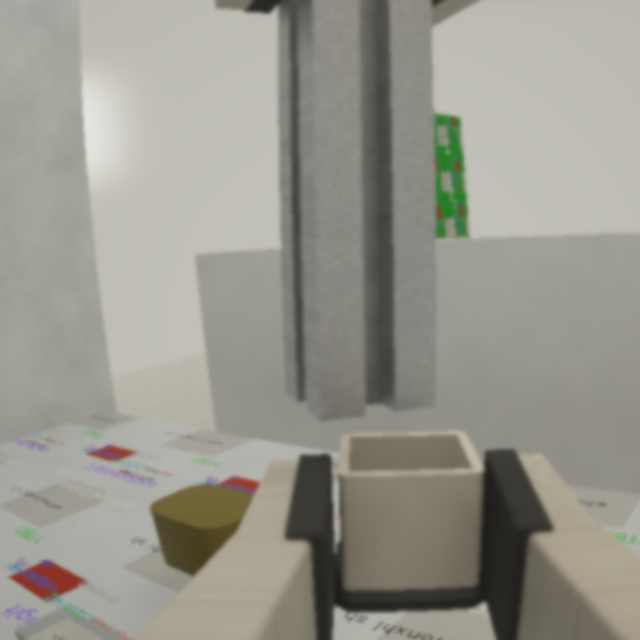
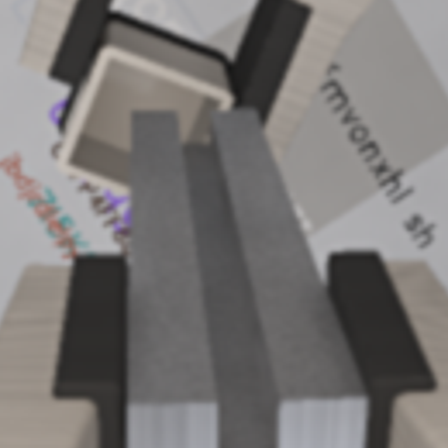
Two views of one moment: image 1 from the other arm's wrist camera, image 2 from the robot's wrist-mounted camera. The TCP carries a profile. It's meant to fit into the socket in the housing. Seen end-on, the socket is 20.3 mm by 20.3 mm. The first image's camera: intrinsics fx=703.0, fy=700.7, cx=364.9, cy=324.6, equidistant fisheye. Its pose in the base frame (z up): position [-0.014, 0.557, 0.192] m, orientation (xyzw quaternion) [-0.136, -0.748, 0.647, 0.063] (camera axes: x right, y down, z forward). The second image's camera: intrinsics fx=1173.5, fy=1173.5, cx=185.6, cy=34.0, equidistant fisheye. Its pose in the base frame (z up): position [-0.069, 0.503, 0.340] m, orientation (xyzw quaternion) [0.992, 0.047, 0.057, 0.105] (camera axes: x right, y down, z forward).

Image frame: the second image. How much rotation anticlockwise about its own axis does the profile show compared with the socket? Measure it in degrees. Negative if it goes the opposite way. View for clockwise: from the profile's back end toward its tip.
22
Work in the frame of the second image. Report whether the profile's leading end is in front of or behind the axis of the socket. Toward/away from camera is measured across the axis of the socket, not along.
behind
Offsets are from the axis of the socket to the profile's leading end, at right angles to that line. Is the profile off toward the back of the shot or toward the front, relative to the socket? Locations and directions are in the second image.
Toward the back
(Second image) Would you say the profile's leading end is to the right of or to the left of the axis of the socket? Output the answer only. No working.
right
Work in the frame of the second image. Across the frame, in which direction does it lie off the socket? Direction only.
right
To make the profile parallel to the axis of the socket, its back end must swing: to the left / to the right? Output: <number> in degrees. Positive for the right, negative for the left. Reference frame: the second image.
-1
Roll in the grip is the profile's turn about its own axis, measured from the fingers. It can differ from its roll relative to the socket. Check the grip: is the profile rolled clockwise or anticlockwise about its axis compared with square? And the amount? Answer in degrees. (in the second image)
0°
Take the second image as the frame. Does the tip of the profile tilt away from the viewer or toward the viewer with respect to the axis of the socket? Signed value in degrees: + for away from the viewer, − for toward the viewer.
1
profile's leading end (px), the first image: (357, 399)
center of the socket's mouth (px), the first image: (407, 451)
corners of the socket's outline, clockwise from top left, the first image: (350, 436), (457, 433), (473, 469), (348, 472)
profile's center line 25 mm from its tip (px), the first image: (354, 254)
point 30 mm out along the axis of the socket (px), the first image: (406, 280)
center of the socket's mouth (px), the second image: (143, 132)
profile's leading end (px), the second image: (193, 169)
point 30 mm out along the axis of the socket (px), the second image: (143, 193)
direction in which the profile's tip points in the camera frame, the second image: [-0.04, -0.19, 0.98]
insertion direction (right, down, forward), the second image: [-0.03, -0.21, 0.98]
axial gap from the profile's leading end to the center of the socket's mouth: 9.6 mm
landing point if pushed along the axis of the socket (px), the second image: (190, 151)
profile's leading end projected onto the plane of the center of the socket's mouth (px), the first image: (358, 452)
